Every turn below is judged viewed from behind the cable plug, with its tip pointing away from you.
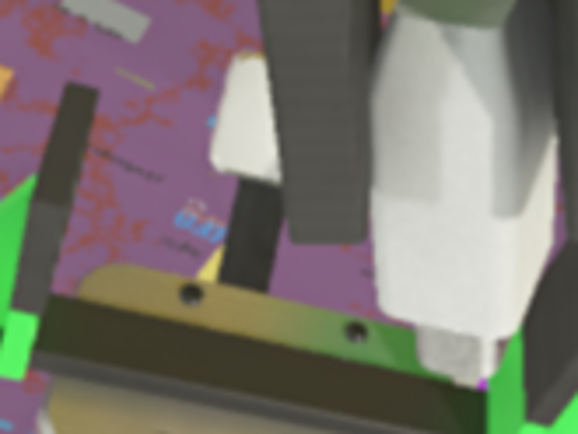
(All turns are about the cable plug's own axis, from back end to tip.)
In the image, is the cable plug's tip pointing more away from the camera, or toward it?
Away
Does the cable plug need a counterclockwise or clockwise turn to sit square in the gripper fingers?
Counterclockwise
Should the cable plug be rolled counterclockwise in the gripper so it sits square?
Yes
